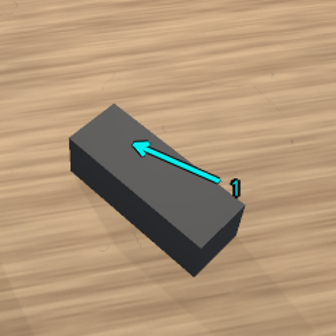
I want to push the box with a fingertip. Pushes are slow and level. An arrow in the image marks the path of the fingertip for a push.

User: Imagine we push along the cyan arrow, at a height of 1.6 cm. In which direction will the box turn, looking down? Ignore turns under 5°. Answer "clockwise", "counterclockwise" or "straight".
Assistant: counterclockwise
